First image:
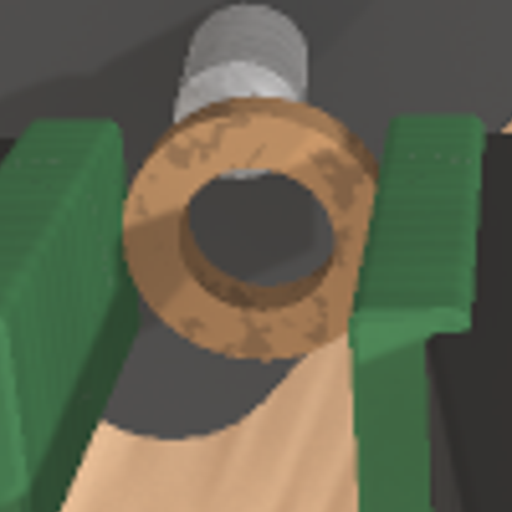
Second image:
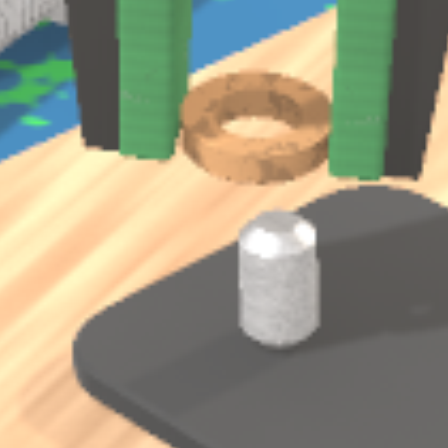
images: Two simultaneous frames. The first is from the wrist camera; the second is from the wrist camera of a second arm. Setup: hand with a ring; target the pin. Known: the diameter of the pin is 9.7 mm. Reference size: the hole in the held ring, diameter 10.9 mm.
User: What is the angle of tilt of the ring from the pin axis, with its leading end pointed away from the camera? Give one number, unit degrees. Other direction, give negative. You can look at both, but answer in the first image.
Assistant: +3
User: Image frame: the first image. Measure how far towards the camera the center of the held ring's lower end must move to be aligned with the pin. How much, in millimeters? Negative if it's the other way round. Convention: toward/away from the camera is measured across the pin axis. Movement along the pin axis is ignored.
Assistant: +2
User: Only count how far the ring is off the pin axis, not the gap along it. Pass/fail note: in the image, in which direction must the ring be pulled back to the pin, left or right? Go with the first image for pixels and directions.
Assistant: Left
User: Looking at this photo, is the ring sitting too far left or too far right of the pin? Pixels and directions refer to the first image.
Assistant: It's sitting too far right.
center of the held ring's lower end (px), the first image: (264, 217)
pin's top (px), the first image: (236, 131)
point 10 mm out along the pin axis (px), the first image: (226, 189)
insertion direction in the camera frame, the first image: [-0.06, -0.42, 0.90]
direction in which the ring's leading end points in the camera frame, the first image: [0.01, -0.37, 0.93]
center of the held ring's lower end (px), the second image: (256, 142)
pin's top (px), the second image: (276, 221)
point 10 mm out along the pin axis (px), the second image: (274, 149)
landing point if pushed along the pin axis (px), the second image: (259, 210)
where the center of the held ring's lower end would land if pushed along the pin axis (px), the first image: (271, 160)
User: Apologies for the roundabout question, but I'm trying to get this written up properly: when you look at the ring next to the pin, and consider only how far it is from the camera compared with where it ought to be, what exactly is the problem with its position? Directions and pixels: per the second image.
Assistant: It's too far from the camera
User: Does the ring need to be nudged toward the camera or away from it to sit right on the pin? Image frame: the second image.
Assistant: Toward it
